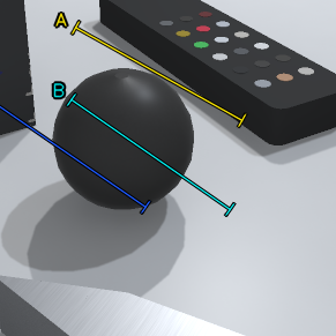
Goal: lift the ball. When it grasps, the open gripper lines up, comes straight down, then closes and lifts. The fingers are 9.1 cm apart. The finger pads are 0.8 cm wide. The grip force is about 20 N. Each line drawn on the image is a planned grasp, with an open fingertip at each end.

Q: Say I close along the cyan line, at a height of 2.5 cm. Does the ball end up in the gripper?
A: Yes.
